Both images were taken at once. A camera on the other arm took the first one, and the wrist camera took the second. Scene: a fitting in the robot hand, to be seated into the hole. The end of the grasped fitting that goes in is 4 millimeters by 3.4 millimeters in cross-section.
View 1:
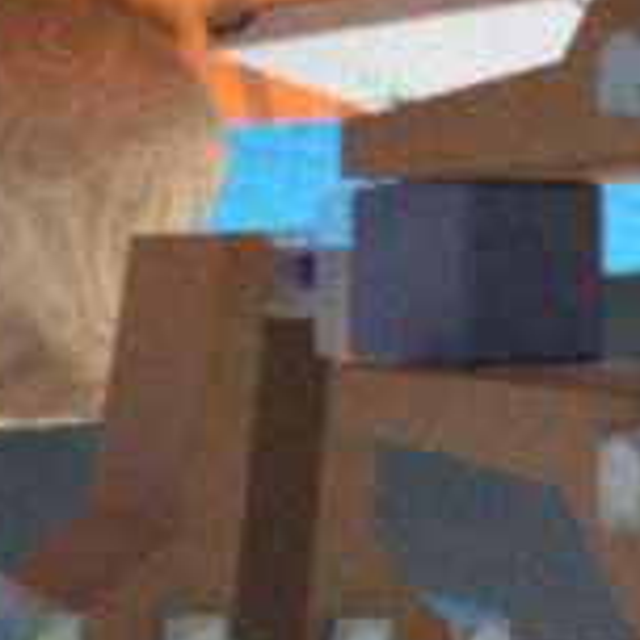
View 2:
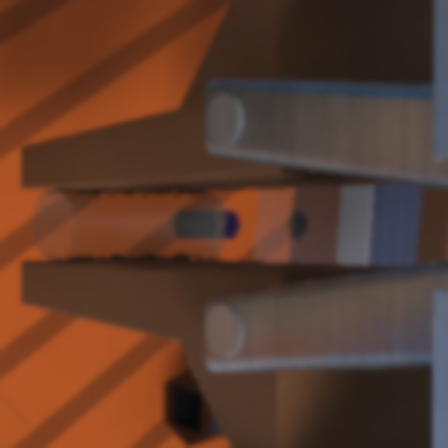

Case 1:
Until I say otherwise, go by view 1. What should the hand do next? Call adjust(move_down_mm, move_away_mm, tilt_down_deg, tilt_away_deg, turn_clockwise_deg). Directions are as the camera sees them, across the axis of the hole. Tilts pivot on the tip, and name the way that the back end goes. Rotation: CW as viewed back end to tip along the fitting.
adjust(0.0, 0.0, 0, 0, 0)
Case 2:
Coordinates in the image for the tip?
(326, 272)
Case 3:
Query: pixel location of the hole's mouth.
(385, 272)
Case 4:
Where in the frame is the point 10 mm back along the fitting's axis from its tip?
(279, 273)
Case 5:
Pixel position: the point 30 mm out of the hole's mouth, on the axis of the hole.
(239, 272)
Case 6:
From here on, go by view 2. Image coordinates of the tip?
(230, 224)
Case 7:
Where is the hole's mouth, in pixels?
(296, 224)
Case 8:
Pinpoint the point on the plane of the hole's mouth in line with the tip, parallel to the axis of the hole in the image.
(296, 224)
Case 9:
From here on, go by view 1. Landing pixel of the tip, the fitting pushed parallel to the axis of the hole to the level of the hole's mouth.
(384, 272)
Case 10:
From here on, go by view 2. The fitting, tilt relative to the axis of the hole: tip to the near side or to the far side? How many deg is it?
0°
